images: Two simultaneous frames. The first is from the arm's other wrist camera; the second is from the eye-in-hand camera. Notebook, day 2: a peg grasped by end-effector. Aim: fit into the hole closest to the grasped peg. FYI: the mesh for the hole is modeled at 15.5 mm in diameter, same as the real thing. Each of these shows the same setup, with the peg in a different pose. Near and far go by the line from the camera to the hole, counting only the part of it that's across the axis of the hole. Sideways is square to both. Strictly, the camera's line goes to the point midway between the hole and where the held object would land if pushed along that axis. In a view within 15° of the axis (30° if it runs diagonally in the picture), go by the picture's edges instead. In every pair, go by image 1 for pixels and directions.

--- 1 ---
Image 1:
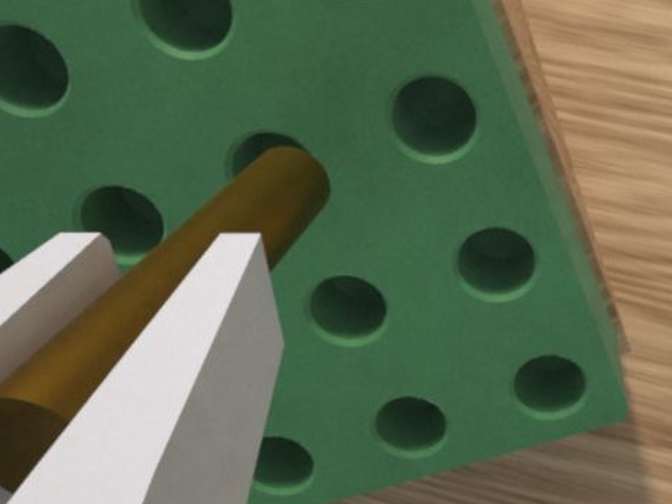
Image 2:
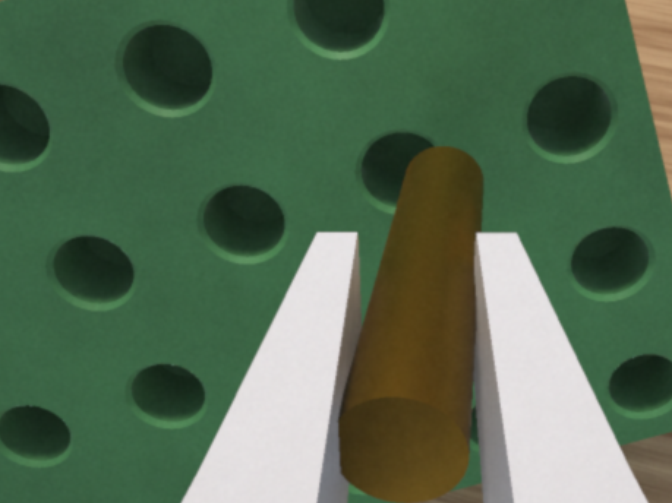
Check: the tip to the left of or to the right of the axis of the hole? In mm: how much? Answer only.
right, 7 mm
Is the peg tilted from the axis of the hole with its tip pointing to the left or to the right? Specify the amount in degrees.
right, 7°
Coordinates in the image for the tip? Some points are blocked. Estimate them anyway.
(291, 182)

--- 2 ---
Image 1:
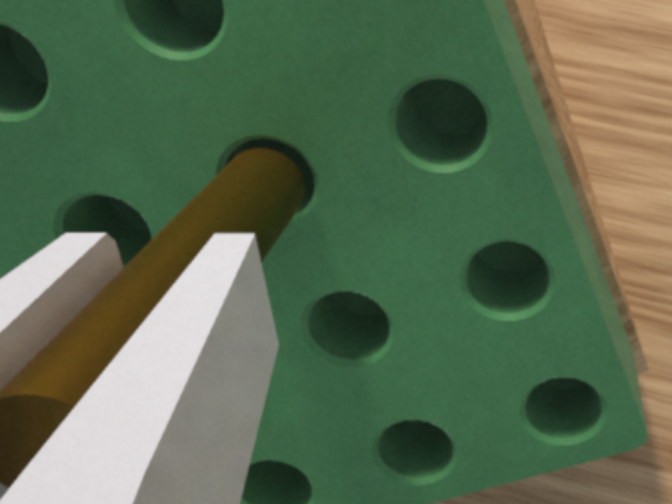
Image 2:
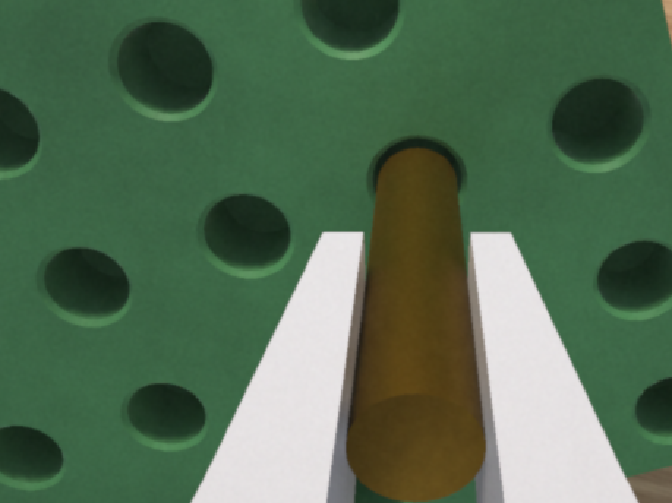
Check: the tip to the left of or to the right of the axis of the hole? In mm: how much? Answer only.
0 mm
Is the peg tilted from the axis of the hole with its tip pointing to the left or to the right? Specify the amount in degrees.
0°
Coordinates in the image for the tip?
(265, 184)
